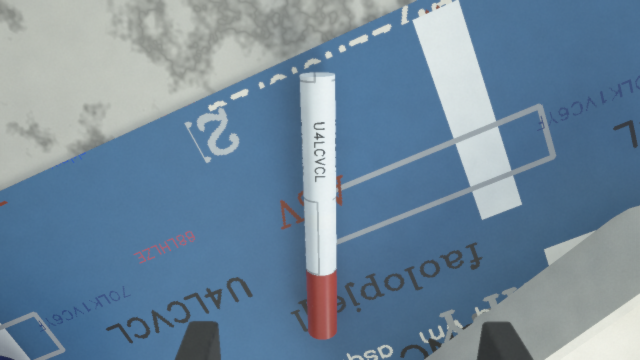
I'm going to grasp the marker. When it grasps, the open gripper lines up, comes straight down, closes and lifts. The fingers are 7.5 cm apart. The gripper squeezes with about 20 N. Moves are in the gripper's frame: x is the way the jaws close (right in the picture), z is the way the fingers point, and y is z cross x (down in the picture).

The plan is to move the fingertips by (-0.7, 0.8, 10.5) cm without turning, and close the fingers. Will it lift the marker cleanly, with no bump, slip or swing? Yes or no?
Yes

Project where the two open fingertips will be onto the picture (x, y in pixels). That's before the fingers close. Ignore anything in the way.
(246, 219) and (393, 220)

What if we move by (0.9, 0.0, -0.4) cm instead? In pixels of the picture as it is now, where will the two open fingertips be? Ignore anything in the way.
(251, 358) and (514, 358)
